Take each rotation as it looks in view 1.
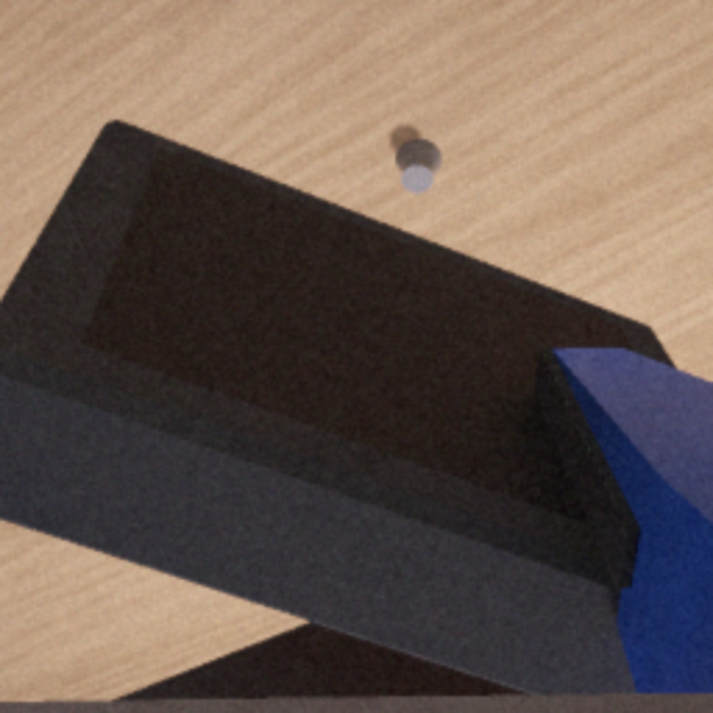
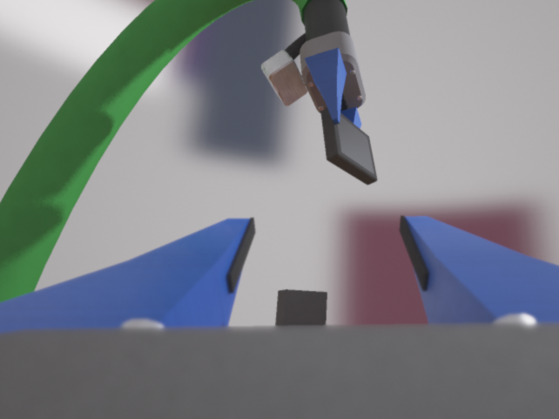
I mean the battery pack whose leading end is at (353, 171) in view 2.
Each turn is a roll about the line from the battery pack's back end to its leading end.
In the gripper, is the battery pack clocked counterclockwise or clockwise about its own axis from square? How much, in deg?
Clockwise, 22°
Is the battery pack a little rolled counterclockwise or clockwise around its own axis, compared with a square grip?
Clockwise
